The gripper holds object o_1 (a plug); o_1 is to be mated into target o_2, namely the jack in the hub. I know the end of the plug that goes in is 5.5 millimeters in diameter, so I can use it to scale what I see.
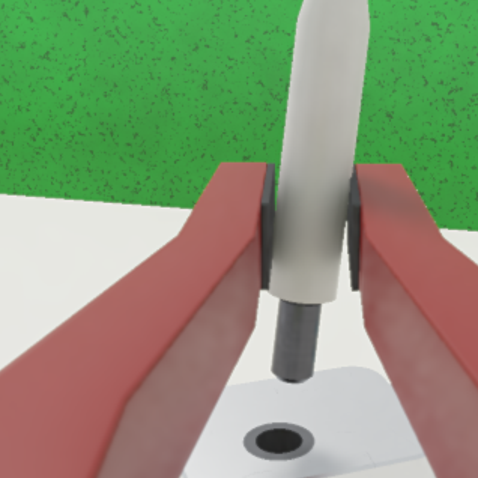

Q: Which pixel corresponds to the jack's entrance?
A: (279,441)

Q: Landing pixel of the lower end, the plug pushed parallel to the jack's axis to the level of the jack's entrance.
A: (291,435)

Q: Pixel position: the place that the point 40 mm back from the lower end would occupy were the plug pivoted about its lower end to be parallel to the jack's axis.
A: (293,64)

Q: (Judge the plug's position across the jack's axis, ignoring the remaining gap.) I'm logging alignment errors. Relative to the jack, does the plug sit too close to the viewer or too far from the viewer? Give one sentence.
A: It sits too far from the viewer.

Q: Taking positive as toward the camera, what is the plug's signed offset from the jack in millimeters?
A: -1.3 mm

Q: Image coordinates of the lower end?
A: (291,378)

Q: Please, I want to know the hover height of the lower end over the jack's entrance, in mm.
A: 8.0 mm

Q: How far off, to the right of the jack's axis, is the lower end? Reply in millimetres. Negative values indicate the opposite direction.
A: 1.5

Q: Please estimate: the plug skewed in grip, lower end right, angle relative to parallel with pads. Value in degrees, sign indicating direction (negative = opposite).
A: -6

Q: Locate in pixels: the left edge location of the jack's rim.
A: (255,441)

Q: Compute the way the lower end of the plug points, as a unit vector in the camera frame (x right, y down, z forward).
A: [-0.12, 0.99, 0.10]

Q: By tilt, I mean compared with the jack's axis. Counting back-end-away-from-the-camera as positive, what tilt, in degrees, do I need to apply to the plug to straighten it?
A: -7 degrees

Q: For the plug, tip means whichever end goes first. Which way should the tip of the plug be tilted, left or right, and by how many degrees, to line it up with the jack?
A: Right, 6 degrees

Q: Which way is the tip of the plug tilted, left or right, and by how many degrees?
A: Left, 6 degrees

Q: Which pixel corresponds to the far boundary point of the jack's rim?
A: (279,428)
